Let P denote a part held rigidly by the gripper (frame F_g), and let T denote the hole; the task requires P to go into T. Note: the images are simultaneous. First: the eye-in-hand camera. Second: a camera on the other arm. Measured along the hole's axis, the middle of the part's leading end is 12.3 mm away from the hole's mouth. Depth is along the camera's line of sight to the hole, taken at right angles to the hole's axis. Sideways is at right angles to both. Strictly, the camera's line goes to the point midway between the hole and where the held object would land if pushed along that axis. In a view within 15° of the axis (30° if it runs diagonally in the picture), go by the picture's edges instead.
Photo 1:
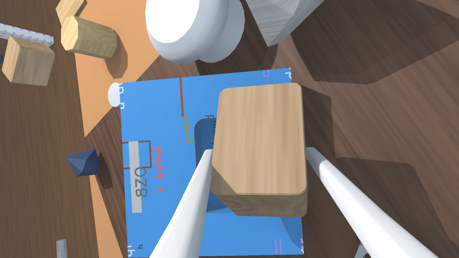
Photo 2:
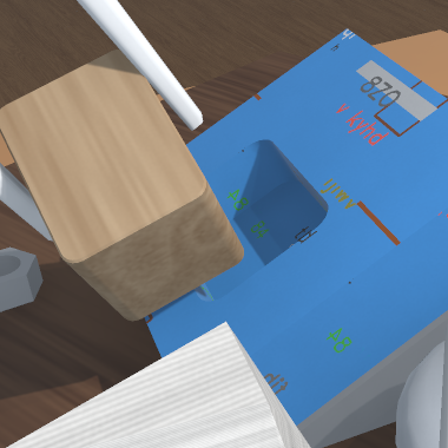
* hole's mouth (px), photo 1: (232, 164)
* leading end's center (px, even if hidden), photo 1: (268, 168)
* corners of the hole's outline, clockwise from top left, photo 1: (193, 119), (266, 113), (272, 211), (199, 213)
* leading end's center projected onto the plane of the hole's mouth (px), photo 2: (178, 252)
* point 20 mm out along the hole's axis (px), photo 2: (197, 161)
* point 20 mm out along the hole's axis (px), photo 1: (228, 168)

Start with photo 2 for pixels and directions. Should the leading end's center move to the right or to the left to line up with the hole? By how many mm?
19 mm right

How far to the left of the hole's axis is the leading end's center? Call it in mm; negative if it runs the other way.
19
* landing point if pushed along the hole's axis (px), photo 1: (268, 165)

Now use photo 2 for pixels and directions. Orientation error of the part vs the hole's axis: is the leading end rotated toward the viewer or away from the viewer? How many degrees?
27.9 deg away

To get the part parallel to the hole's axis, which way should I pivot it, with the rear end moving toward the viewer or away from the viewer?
away
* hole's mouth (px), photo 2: (238, 213)
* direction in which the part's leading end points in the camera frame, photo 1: [0.23, 0.47, 0.85]

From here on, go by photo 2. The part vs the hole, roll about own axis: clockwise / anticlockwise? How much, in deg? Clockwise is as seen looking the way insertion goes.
3.2 deg clockwise

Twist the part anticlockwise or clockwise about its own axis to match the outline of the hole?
anticlockwise
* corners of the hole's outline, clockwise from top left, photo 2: (154, 214), (265, 133), (336, 212), (205, 310)
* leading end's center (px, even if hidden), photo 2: (151, 222)
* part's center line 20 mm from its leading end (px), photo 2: (125, 186)
